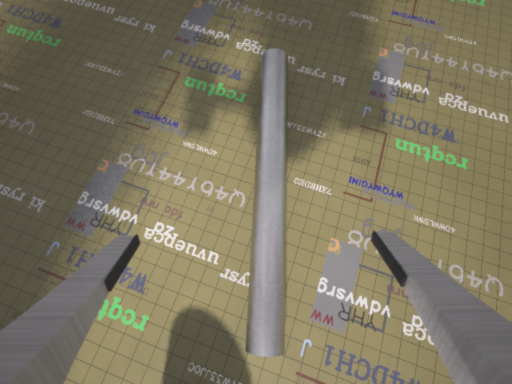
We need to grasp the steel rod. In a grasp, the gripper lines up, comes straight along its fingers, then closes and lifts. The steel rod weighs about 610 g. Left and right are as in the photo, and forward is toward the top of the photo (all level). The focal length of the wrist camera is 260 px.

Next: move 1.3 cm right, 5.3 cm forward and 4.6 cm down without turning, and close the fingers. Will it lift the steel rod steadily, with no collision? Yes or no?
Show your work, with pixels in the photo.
Open fingertips: [201, 167] and [350, 165]
Their height above the table: 2.1 cm
Way in: clear.
The fingers overlap it by 0.4 cm from their tips.
They meet a corner or a slope.
That's too steep for friction to hold.
Answer: No
